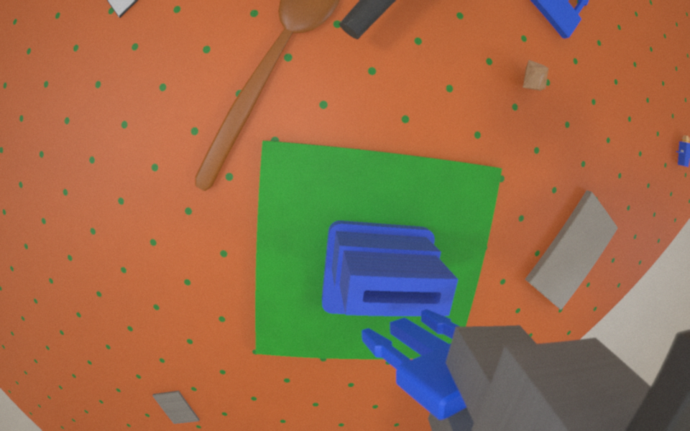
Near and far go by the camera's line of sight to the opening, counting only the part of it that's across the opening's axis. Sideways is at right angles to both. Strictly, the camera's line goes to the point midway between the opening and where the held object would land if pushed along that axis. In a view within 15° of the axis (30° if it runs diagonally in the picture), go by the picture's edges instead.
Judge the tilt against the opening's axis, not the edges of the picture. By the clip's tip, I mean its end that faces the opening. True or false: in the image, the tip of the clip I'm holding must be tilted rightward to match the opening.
True
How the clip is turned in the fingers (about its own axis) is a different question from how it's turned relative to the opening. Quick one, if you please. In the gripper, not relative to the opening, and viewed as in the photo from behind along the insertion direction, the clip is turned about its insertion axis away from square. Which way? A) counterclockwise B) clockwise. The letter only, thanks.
A
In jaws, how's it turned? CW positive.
-7°
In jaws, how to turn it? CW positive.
+7°
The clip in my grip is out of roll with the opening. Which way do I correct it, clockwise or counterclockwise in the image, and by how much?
Clockwise, by 8°.
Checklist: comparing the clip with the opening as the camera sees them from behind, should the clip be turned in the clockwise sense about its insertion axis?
Yes
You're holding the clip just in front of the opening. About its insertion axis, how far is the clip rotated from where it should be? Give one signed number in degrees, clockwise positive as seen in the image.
-8°
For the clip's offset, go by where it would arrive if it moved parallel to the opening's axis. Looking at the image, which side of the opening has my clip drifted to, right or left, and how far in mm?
Left, 7 mm
